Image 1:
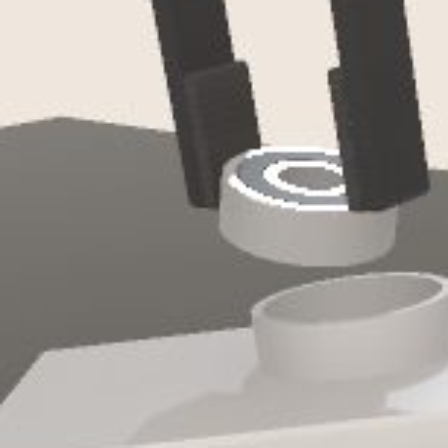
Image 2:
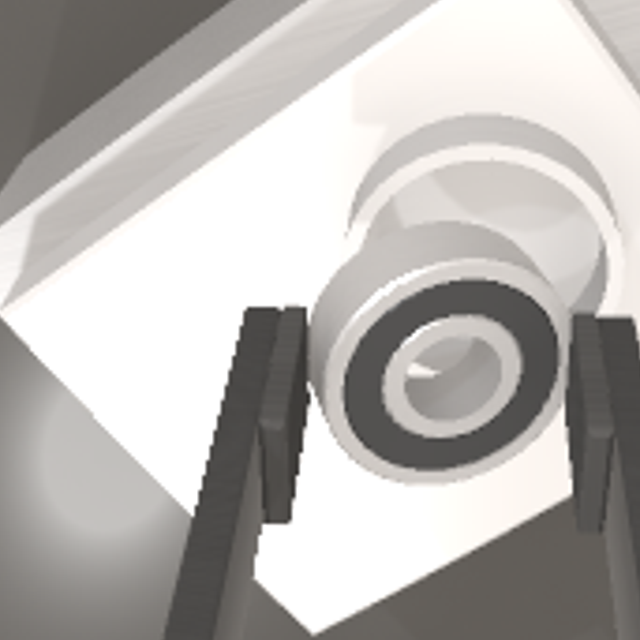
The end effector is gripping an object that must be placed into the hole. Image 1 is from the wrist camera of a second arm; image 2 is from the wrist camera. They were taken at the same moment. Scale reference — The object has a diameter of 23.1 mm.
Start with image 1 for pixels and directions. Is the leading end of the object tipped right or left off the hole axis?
left
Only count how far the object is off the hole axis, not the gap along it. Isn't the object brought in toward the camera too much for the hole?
No
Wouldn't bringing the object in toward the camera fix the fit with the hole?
Yes
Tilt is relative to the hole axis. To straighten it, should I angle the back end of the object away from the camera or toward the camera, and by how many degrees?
Away from the camera, 13 degrees
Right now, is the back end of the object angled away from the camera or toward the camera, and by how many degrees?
Toward the camera, 13 degrees
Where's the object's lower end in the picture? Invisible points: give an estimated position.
(306, 230)
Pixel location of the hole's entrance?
(352, 297)
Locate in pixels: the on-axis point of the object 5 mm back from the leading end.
(310, 195)
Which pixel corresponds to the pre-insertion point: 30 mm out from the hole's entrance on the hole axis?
(320, 67)
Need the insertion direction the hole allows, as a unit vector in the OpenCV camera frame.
[0.12, 0.94, 0.31]
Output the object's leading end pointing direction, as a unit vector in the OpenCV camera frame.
[-0.12, 0.86, 0.49]
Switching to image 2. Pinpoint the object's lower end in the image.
(429, 335)
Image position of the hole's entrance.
(483, 274)
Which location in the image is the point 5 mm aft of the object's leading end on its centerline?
(445, 364)
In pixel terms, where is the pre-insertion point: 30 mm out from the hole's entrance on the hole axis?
(489, 457)
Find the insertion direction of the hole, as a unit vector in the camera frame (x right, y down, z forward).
[0.03, -0.36, 0.93]
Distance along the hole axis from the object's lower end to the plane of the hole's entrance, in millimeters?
9.2 mm
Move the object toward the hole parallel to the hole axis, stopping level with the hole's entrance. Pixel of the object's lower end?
(431, 287)
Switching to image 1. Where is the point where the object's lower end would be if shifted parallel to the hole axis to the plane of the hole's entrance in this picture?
(316, 298)
